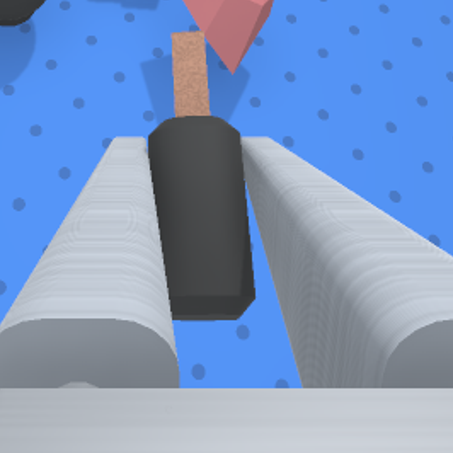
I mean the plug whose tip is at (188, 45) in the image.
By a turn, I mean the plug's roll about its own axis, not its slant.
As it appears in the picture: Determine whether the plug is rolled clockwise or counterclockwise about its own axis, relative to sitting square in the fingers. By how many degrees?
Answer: Counterclockwise, 7°
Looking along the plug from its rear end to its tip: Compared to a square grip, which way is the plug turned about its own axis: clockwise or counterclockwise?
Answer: Counterclockwise
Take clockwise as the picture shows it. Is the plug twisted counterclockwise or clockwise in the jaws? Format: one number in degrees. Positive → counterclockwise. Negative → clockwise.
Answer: 7
